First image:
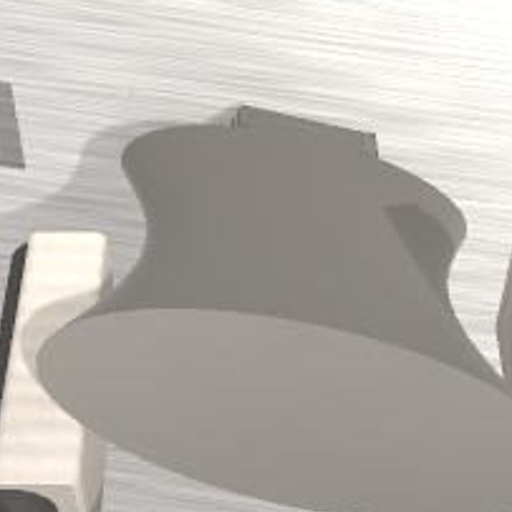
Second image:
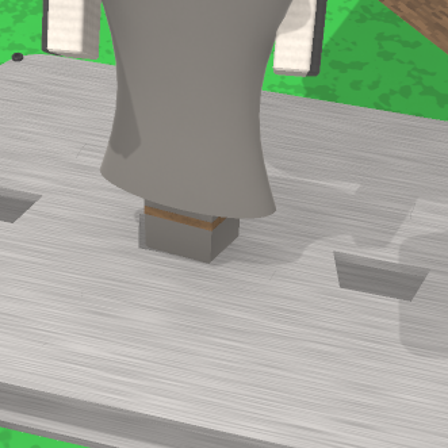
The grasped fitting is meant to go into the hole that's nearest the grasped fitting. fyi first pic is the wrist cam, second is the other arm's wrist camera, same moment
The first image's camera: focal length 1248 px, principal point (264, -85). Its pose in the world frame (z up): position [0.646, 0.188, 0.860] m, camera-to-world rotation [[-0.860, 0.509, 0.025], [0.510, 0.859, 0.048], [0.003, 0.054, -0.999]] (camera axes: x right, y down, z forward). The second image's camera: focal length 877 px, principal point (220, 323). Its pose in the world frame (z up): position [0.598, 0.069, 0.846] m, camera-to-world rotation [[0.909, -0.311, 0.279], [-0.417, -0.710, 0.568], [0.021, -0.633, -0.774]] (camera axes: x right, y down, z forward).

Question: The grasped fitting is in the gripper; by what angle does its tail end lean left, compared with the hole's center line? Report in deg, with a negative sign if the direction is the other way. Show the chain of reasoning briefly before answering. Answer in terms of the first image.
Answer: Tip at (292, 155)
50 mm back along its center line: (298, 279)
If it were straight, that would be at (302, 260)
The difference has a component of 4.5 px left
At about 8.54 px/mm, that's 4.5 / 8.54 = 0.5 mm
Its tail end leans asin(0.5 / 50) = 1° that way, so its tip points right
Answer: 1

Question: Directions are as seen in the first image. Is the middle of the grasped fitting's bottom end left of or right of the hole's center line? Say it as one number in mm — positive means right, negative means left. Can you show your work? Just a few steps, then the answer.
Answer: Tip at (292, 155), hole at (307, 166)
Gap along the axis ≈ 1.0 mm
Pushed straight in, it lands at (292, 153)
Its miss has a component of 15.4 px left
Scale that way ≈ 6.33 px/mm
Offset = 15.4 / 6.33 = 2.4 mm
Answer: -2.4

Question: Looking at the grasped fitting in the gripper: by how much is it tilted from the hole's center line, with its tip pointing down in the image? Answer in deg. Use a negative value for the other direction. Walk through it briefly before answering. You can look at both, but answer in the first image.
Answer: Tip at (292, 155)
50 mm back along its center line: (298, 279)
If it were straight, that would be at (302, 260)
The difference has a component of 19.0 px down in the image
At about 8.36 px/mm, that's 19.0 / 8.36 = 2.3 mm
Its tail end leans asin(2.3 / 50) = 3° that way, so its tip points up in the image
Answer: -3

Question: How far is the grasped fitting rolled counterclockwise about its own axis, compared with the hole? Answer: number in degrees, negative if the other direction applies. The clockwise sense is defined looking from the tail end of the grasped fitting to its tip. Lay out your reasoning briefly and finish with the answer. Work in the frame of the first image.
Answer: Across its tip, its midline runs from (214, 137) to (369, 173)
Matched to the hole, that would run from (213, 144) to (370, 166)
So it's rolled about 5° clockwise
Answer: -5

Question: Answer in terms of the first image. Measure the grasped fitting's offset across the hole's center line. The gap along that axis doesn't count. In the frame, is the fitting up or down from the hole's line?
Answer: It's up from the line in the frame.

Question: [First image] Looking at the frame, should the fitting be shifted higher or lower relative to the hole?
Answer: Lower

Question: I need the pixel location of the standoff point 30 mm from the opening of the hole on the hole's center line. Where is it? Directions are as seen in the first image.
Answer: (315, 223)

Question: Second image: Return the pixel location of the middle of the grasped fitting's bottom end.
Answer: (185, 241)

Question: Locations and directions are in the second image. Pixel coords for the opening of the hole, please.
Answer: (178, 238)

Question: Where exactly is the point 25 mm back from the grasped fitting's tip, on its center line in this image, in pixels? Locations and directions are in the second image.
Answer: (186, 171)

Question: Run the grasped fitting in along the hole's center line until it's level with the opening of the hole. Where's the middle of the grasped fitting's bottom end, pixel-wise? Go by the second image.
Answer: (186, 243)
